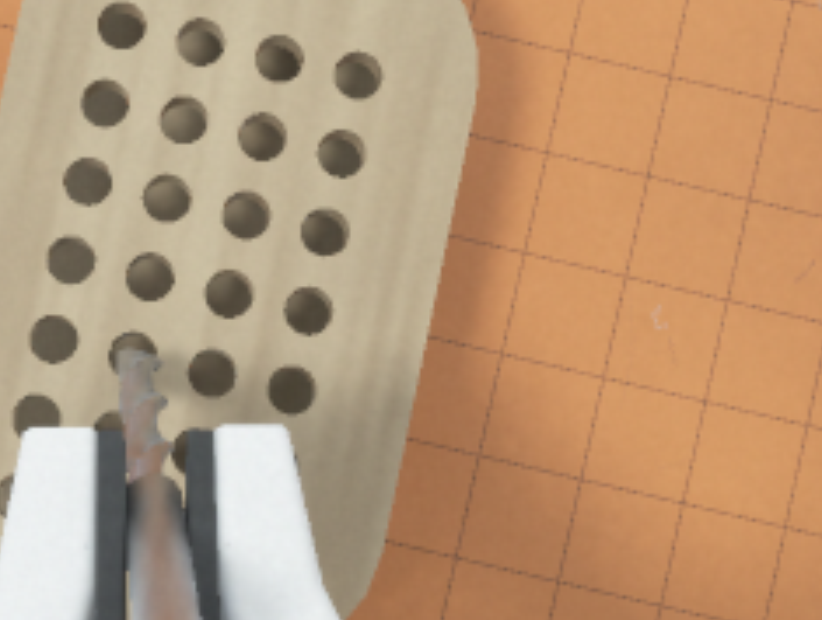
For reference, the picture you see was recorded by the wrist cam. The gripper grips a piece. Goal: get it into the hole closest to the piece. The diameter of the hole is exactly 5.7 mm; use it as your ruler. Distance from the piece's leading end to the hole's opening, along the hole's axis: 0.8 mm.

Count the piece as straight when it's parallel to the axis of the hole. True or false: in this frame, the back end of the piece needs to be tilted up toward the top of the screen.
True
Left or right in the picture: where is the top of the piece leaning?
Right
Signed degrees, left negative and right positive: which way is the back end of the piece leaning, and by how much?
+2°
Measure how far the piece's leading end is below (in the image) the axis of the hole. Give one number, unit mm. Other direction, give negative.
0.6
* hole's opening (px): [133, 356]
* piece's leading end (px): [138, 360]
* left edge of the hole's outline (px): [108, 356]
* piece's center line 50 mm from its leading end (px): [158, 543]
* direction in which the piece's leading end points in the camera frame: [-0.05, -0.36, 0.93]
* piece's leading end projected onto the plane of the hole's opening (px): [139, 360]
